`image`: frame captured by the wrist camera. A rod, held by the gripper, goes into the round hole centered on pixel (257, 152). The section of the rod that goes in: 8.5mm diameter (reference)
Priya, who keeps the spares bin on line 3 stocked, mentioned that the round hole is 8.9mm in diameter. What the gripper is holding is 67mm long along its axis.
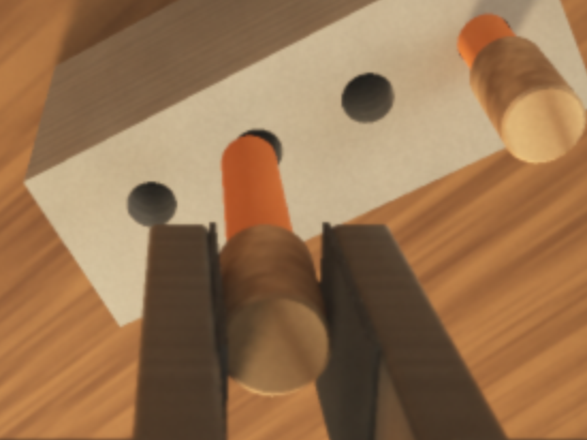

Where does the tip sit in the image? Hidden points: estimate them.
[248, 161]

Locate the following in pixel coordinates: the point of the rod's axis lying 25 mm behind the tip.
[256, 212]

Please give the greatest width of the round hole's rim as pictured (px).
52 px

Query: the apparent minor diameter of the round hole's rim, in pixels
47 px

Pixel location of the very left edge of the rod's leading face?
[227, 164]

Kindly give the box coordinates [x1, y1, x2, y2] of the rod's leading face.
[227, 140, 269, 181]

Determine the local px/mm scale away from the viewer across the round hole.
5.3

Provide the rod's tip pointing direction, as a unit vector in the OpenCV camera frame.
[0.02, -0.39, 0.92]

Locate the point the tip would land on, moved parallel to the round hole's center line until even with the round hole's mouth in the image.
[242, 111]

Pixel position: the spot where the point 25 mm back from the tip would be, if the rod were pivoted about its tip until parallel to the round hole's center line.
[258, 236]

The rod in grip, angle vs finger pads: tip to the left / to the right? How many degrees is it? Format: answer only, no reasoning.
Right, 0.9°

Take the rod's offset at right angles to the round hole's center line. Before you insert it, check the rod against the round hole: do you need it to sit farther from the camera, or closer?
Farther

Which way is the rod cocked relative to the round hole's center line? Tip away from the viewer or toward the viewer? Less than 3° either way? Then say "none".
Away

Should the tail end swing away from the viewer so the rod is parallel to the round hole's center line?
Yes
